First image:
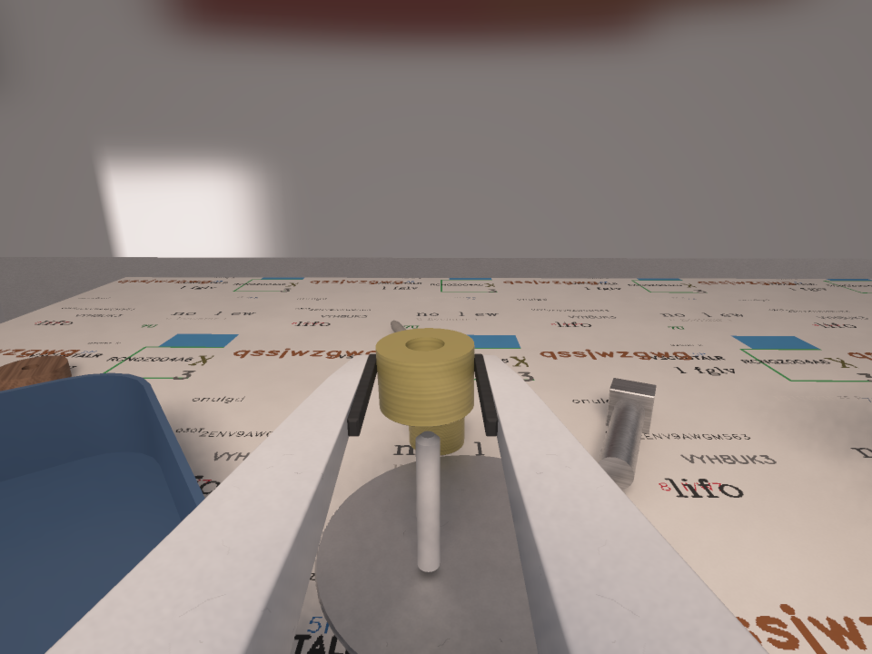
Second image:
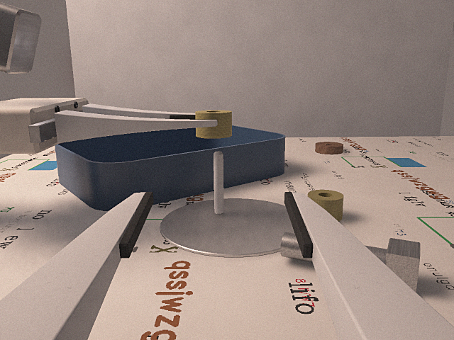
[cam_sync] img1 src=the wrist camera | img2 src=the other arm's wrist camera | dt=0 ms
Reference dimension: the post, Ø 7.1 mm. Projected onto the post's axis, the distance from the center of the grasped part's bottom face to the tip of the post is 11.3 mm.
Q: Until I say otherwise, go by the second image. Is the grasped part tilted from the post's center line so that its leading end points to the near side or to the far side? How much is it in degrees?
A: near side, 1°
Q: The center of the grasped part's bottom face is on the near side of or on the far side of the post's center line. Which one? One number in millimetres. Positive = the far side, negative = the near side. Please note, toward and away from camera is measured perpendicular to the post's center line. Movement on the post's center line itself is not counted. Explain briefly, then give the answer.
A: The second image: leading end at (213,136), post at (218,151)
The first image: leading end at (426,403), post at (427,434)
Let g be the gap along the axis, d the offset away from the second image's camera, and s the offset to the right in the second image
s ≈ -2.9 mm
In the second image it looks 11.1 mm out along the axis: 0.98 g + 0.2 d = 11.1
In the first image it looks -0.2 mm across the axis (right is positive): -1.0 d - 0.01 s = -0.2
Solving: g = 11.3 mm, d = 0.2 mm
Final answer: 0.2
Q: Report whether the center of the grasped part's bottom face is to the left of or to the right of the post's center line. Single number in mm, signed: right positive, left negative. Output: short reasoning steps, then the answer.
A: Leading end at (213,136), post at (218,151)
Gap along the axis ≈ 11.3 mm
Pushed straight on, it lands at (214,151)
Its miss has a component of 4.0 px left
Scale that way ≈ 1.39 px/mm
Offset = 4.0 / 1.39 = 2.9 mm
Final answer: -2.9
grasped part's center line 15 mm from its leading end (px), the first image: (425,352)
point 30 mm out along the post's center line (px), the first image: (427,335)
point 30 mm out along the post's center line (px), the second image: (217,109)
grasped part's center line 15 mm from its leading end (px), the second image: (213,114)
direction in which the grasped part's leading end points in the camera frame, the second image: [0.01, 0.97, 0.22]
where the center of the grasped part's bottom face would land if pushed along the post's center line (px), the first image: (427,439)
